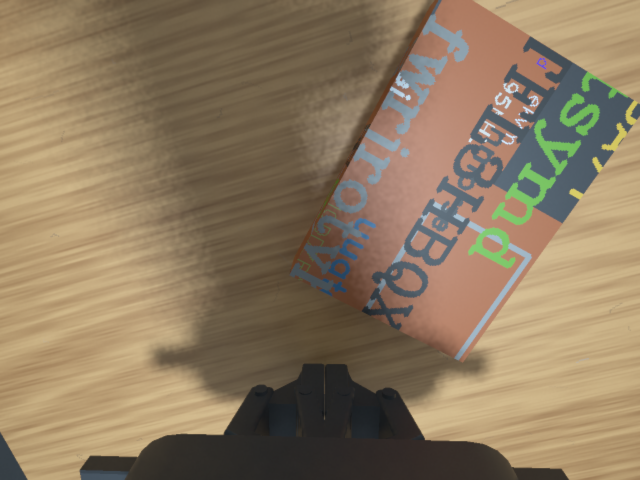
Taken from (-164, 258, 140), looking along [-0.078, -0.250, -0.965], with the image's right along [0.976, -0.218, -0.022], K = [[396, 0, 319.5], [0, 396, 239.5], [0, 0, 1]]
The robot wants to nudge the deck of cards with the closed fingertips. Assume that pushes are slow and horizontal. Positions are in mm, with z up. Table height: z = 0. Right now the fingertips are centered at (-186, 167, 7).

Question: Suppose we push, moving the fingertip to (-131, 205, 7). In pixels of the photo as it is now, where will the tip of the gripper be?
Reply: (452, 264)

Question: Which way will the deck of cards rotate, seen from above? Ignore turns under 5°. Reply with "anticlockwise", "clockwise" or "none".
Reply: anticlockwise
